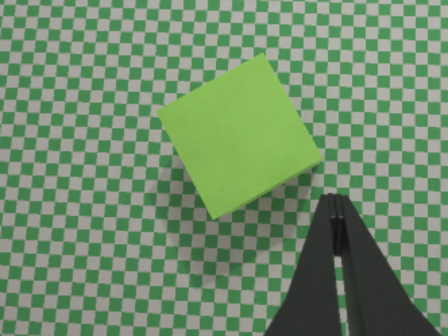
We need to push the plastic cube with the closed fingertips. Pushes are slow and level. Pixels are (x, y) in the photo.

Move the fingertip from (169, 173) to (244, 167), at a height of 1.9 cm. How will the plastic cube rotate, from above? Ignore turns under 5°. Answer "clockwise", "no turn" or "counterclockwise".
counterclockwise
